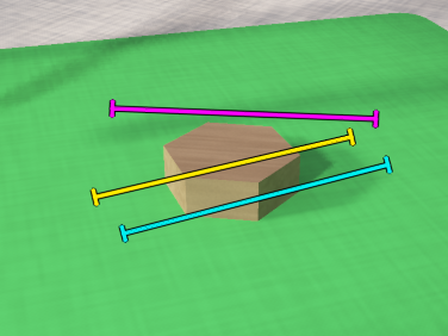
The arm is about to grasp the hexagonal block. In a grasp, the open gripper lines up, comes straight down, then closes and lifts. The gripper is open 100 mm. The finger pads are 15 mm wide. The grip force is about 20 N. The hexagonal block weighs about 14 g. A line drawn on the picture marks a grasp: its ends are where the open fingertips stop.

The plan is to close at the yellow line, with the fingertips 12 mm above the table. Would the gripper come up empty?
No.
